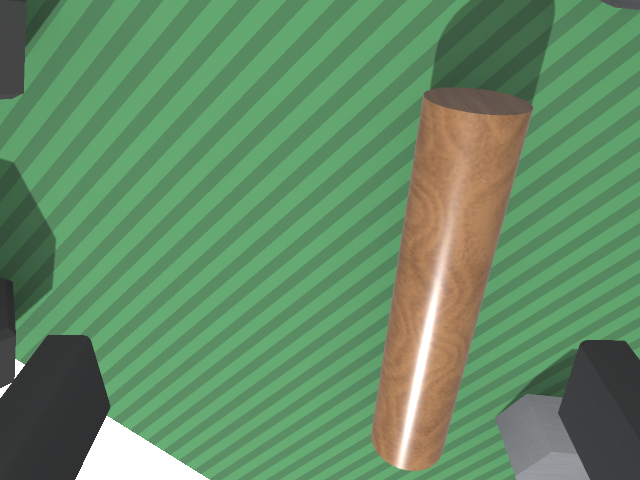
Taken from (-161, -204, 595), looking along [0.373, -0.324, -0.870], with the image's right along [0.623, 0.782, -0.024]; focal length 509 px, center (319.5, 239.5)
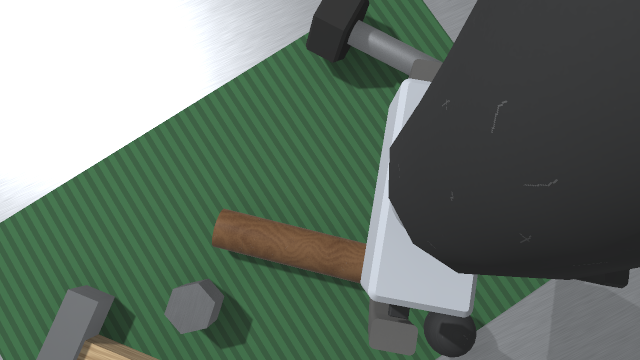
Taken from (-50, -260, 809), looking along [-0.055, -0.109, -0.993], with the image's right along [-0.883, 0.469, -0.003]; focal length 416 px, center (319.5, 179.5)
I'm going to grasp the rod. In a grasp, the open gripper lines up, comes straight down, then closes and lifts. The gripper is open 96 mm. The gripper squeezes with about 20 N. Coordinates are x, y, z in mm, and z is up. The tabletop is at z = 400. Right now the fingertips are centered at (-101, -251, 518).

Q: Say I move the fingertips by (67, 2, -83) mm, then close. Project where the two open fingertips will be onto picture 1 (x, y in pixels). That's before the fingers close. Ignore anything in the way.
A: (320, 319) and (564, 321)

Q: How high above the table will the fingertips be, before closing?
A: 35 mm

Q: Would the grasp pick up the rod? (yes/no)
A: no
